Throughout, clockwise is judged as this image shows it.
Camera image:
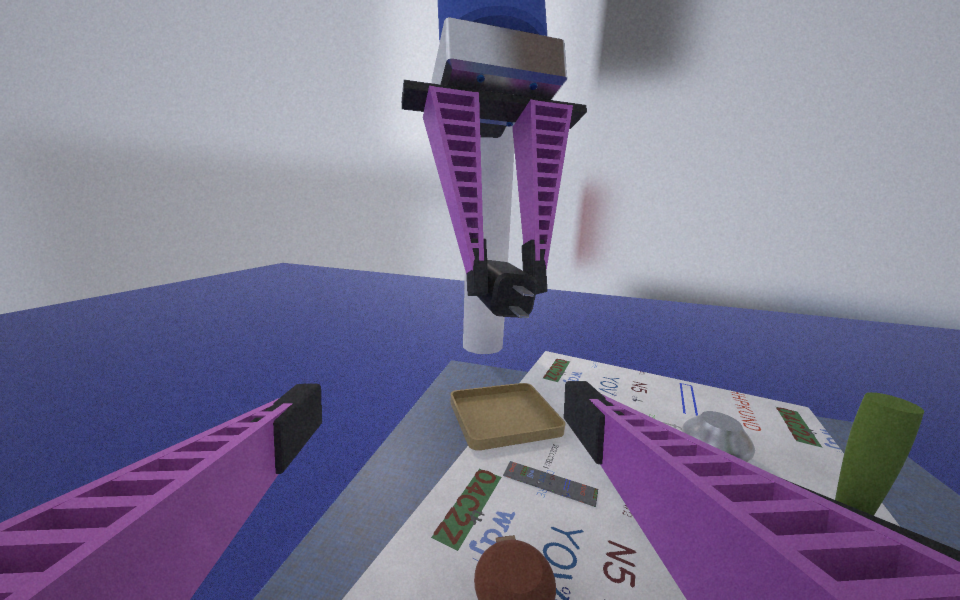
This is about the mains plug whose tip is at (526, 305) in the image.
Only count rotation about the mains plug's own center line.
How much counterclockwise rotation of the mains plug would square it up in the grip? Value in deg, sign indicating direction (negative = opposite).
6.3
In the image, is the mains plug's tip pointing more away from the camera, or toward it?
Toward
